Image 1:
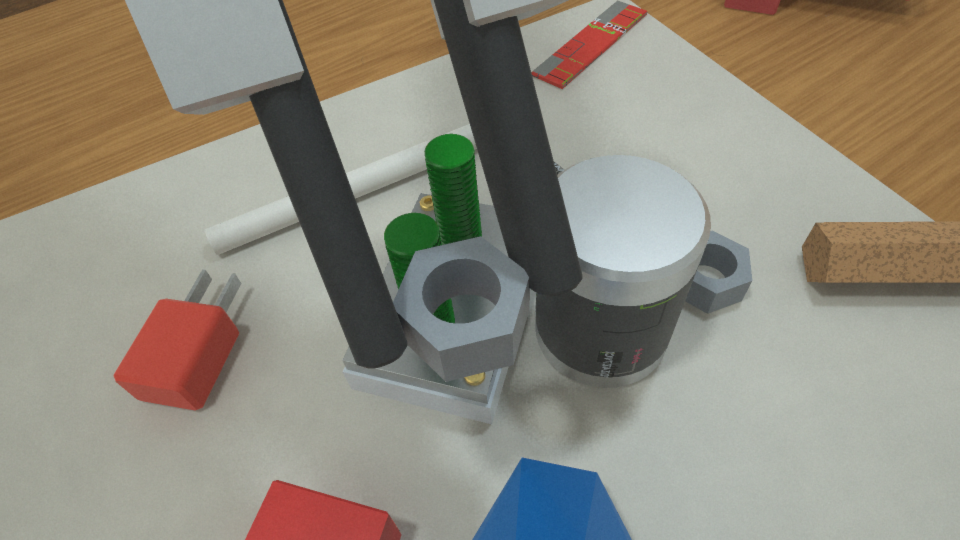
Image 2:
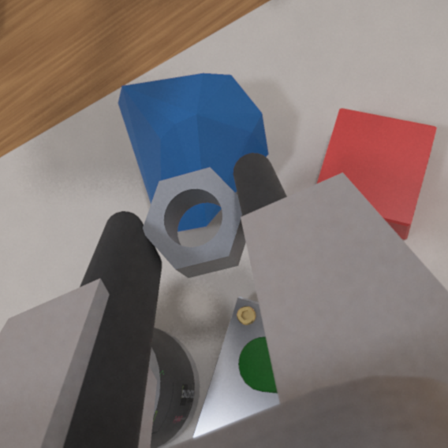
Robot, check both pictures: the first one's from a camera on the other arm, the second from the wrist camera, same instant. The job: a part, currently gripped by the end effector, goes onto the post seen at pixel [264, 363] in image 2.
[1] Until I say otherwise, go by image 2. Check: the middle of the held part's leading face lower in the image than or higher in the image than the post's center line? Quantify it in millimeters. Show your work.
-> Leading end at (204, 229), post at (264, 363)
Gap along the axis ≈ 10.6 mm
Pushed straight on, it lands at (213, 238)
Its miss has a component of 127.1 px up in the image
Scale that way ≈ 3.38 px/mm
Offset = 127.1 / 3.38 = 37.6 mm
Answer: Higher, 37.6 mm
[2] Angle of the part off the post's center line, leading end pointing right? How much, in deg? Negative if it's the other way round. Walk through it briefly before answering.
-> Leading end at (204, 229)
10 mm back along its center line: (196, 221)
If it were straight, that would be at (196, 221)
The difference has a component of 0.0 px left
At about 3.53 px/mm, that's 0.0 / 3.53 = 0.0 mm
Its back end leans asin(0.0 / 10) = 0° that way
Answer: 0
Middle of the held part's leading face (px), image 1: (466, 324)
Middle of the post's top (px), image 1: (411, 232)
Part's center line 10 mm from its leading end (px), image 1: (462, 299)
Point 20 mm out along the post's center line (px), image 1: (399, 180)
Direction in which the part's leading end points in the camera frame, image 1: [0.06, 0.60, 0.80]
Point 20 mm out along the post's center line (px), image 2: (252, 359)
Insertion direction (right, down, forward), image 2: [0.25, 0.26, 0.93]
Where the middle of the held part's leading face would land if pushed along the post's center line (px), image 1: (469, 347)
